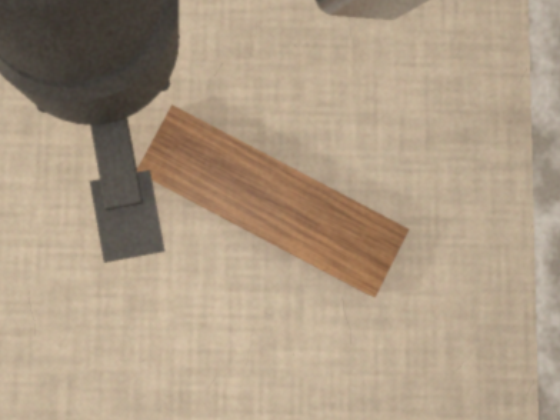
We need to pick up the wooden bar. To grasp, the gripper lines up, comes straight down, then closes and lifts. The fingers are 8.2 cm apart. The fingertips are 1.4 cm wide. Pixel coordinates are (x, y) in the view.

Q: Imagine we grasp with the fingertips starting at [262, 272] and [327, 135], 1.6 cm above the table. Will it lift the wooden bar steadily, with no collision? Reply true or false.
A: false
